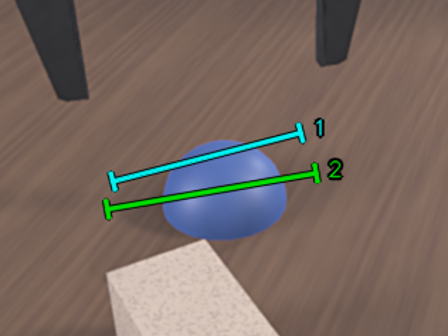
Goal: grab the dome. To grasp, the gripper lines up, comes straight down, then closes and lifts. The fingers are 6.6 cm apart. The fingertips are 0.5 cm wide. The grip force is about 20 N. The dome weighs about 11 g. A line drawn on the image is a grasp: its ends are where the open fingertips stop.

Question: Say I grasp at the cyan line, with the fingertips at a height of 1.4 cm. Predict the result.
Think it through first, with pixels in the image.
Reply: Open fingertips: [112, 181] and [300, 132]
Way in: clear.
The fingers overlap it by 0.6 cm from their tips.
They meet a corner or a slope.
That's too steep for friction to hold.
Answer: It slips out of the fingers as they lift.
